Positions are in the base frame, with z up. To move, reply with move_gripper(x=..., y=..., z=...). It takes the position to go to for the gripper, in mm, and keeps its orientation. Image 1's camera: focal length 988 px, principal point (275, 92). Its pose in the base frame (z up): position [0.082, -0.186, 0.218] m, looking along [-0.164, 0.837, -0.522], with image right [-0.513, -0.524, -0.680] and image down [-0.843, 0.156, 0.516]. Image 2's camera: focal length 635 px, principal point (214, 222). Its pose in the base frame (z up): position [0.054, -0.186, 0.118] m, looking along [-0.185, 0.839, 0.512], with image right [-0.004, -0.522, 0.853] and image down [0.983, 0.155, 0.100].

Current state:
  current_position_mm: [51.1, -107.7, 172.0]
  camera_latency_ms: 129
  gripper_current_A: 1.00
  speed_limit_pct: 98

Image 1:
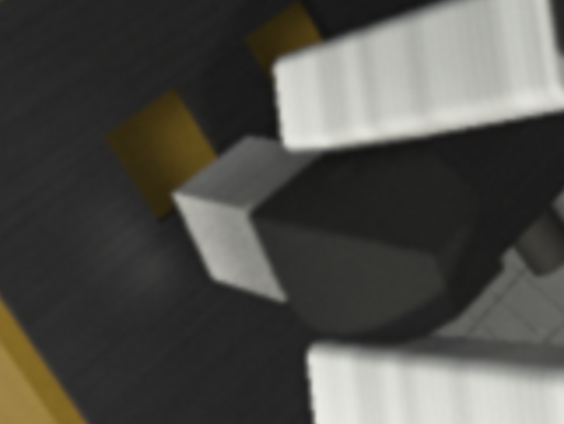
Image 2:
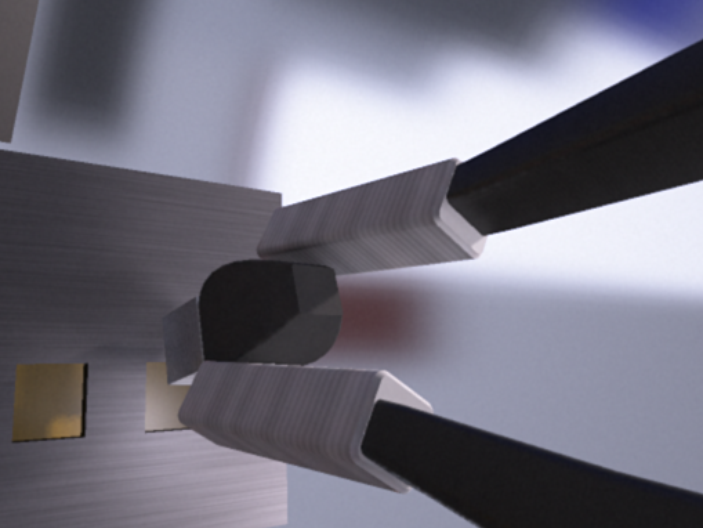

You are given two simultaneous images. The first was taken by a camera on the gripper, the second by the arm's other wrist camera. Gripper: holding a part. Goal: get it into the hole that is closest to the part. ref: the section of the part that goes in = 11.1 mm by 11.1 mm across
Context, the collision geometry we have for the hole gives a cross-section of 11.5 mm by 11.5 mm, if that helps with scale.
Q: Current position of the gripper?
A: [51.1, -107.7, 172.0]
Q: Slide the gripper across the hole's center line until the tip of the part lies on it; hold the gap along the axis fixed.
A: move_gripper(x=58.7, y=-107.7, z=171.7)
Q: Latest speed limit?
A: 98%
